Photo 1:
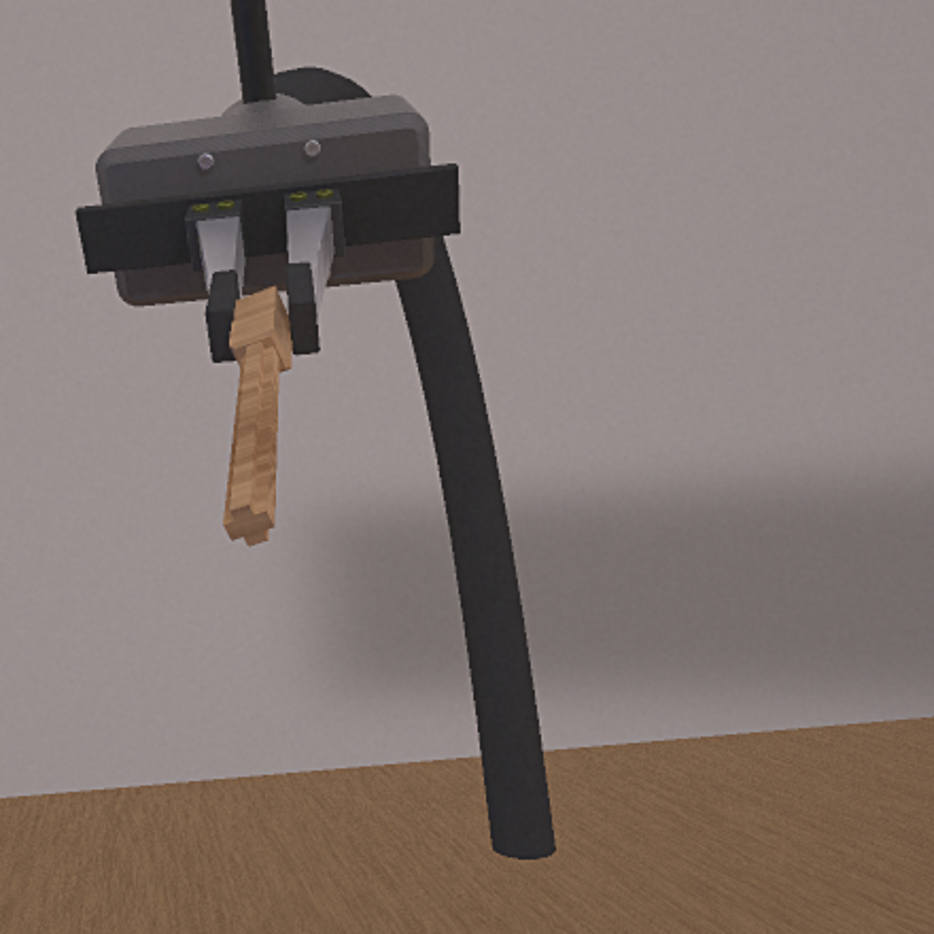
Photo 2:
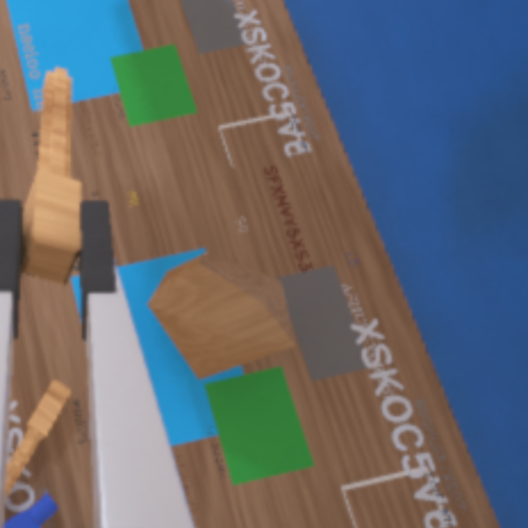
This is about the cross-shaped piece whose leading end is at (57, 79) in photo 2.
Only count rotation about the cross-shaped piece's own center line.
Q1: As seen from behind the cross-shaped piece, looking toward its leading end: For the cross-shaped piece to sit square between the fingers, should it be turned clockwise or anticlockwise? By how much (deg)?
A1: 17° anticlockwise
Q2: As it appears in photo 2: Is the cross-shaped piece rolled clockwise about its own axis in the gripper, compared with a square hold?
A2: yes
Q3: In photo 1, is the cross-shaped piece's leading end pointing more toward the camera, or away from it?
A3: toward
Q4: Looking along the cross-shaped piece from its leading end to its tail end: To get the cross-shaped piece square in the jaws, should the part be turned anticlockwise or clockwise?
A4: clockwise
